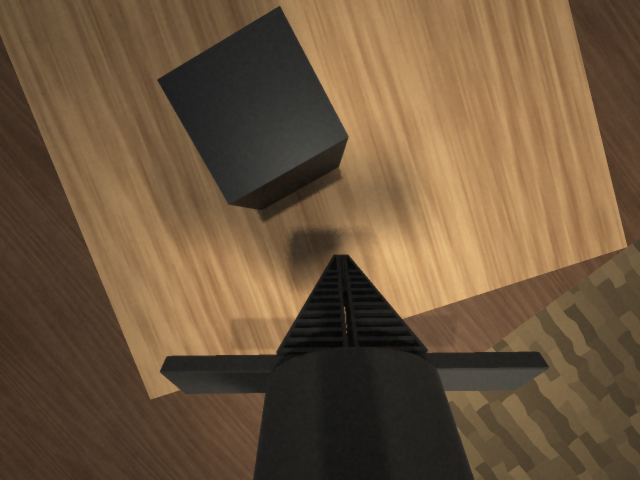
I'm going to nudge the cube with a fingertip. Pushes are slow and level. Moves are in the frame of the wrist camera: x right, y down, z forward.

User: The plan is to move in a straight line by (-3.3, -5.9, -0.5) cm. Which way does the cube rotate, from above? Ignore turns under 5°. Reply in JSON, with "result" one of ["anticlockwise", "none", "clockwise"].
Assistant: {"result": "none"}

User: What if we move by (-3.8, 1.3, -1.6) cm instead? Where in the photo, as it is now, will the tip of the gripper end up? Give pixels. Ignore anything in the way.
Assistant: (264, 291)
